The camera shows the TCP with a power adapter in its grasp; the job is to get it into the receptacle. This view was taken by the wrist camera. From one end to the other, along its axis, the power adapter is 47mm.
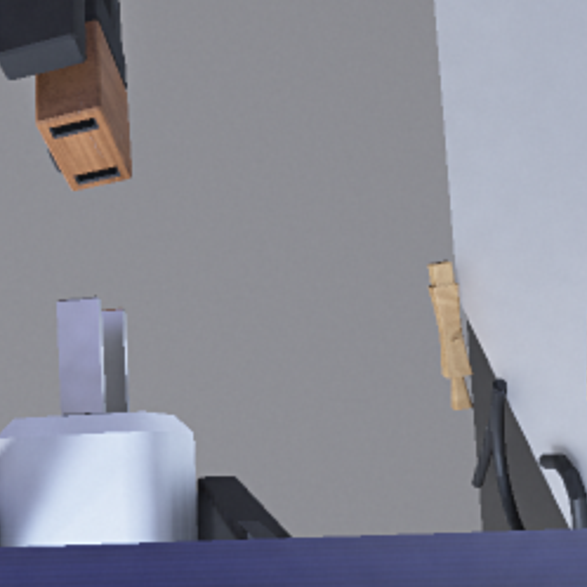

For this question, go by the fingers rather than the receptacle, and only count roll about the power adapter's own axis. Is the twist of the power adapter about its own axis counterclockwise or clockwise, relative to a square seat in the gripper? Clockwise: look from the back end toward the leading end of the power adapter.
Counterclockwise

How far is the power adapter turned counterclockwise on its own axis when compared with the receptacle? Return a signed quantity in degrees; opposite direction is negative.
2

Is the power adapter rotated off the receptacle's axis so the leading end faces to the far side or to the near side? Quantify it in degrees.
Near side, 21°

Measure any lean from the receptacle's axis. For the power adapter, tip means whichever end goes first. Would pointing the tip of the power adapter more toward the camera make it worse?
Yes

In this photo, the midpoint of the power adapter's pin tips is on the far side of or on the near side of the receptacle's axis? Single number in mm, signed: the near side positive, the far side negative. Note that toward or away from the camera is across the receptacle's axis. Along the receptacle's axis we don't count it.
0
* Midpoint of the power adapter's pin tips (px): [92, 304]
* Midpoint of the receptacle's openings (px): [86, 153]
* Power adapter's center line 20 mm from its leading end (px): [97, 437]
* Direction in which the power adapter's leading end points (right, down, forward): [-0.04, -1.00, 0.06]
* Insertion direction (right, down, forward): [-0.03, -0.91, 0.42]

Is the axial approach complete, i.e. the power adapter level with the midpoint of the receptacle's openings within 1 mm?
No
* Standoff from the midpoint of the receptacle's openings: 28 mm
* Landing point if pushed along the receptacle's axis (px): [86, 152]
